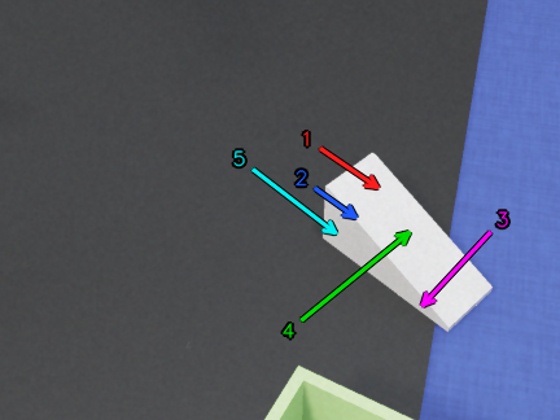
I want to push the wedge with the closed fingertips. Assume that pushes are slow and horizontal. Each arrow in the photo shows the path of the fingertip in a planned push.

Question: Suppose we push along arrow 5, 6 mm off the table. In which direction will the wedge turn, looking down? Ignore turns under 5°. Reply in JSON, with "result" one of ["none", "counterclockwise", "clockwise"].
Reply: {"result": "counterclockwise"}
